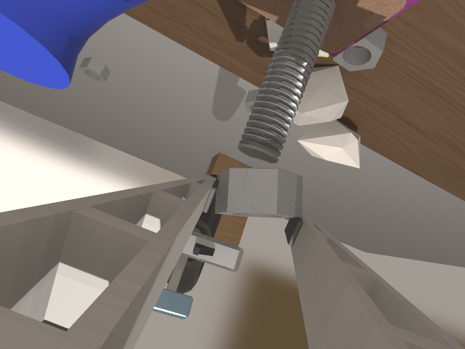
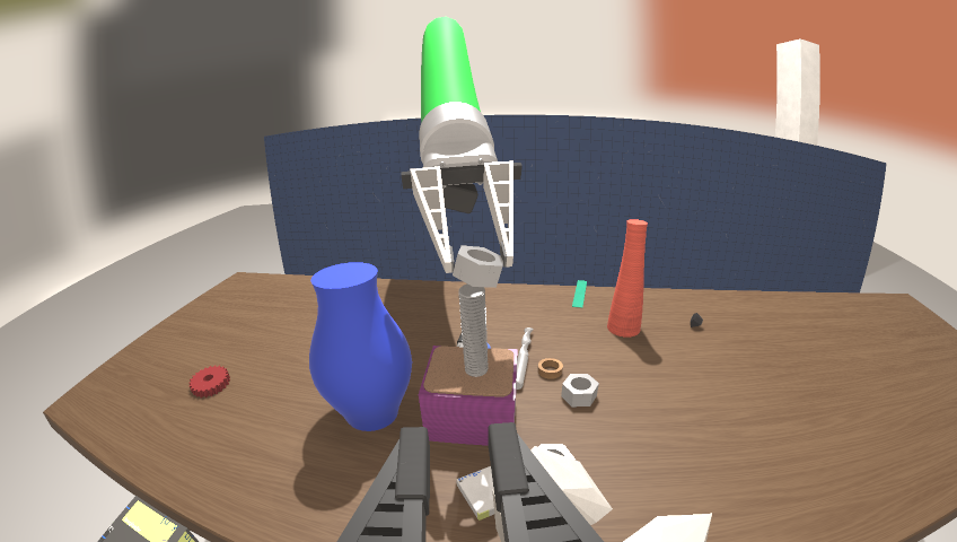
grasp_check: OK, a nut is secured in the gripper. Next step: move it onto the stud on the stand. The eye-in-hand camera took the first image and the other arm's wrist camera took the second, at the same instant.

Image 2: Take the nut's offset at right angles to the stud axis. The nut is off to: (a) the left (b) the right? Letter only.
b
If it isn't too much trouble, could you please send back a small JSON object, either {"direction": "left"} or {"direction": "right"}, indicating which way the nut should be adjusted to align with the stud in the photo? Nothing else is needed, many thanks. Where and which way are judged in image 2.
{"direction": "left"}
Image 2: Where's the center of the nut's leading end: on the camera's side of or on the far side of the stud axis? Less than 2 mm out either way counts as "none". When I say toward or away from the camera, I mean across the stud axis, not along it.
Far side
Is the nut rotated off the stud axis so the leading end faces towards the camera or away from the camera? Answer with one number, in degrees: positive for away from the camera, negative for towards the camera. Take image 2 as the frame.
-6
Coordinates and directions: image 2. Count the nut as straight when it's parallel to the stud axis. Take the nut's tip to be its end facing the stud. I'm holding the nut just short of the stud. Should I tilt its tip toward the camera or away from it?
Away from the camera.
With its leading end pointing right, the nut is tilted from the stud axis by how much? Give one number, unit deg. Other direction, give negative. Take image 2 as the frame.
-17
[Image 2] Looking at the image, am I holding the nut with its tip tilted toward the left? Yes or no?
Yes
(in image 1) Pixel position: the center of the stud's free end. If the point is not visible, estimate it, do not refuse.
[257, 155]
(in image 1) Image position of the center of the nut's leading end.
[258, 175]
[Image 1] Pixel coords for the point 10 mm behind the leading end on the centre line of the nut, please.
[257, 198]
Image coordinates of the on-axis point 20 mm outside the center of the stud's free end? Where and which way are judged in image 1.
[241, 197]
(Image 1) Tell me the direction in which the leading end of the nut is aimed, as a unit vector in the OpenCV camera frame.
[0.06, -0.98, 0.19]
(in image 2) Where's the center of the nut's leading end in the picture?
[475, 276]
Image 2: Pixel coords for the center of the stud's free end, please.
[471, 289]
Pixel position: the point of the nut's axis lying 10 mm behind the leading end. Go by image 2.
[478, 264]
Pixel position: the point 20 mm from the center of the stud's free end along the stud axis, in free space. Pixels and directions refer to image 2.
[470, 265]
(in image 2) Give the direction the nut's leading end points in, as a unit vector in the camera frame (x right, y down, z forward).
[-0.25, 0.89, 0.38]
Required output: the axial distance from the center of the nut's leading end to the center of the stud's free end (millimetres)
8.8
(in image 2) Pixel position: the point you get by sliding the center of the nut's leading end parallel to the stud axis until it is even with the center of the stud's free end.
[476, 287]
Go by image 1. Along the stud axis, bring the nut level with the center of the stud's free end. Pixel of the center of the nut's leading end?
[265, 157]
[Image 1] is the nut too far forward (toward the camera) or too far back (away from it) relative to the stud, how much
too far forward, 2.7 mm
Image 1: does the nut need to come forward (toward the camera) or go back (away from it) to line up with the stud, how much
back, 2.7 mm
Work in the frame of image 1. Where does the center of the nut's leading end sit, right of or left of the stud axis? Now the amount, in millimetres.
3.8 mm right
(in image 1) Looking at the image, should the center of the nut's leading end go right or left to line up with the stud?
Left
